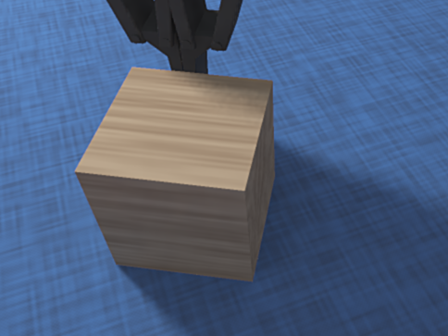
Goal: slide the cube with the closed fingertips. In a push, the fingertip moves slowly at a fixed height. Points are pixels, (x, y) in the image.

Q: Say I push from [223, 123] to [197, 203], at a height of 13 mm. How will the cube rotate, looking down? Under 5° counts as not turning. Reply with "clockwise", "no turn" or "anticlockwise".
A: no turn
